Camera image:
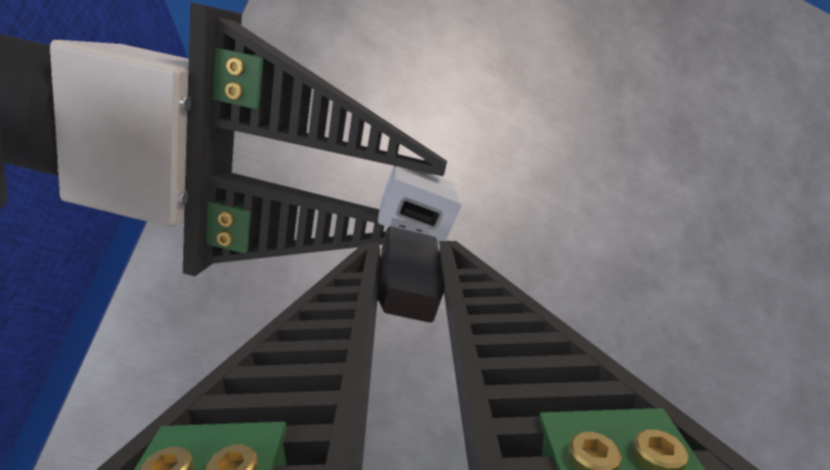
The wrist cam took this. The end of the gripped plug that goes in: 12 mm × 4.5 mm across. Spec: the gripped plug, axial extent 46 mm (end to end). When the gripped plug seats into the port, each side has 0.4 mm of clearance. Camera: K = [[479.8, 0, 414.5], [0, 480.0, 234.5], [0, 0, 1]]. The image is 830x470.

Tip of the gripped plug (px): (408, 228)
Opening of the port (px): (419, 213)
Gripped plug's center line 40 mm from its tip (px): (410, 291)
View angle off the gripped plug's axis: 22 degrees
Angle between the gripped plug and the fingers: 0 degrees
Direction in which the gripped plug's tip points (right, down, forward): [-0.03, -0.39, 0.92]
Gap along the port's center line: 8.8 mm
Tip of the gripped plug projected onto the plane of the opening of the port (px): (408, 218)
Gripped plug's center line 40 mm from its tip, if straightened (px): (410, 291)
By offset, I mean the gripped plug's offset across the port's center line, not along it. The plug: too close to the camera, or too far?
Too far
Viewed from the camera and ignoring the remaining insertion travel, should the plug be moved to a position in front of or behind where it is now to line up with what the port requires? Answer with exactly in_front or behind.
in_front
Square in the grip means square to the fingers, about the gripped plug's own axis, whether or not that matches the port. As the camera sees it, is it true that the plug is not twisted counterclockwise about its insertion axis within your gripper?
Yes
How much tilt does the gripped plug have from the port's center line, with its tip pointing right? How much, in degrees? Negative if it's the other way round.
0
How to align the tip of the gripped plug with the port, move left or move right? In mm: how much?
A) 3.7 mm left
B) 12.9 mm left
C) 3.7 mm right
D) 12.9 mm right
C
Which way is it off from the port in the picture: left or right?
Left
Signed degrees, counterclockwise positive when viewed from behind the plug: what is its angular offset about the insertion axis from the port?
+7
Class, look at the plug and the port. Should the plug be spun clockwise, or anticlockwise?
clockwise
